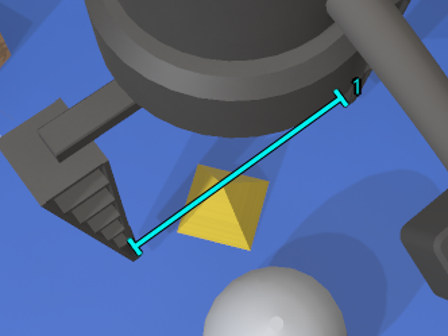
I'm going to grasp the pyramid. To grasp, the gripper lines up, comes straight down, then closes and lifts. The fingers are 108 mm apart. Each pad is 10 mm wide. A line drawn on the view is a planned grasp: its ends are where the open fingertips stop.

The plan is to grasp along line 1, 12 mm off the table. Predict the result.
It slips out of the fingers as they lift.
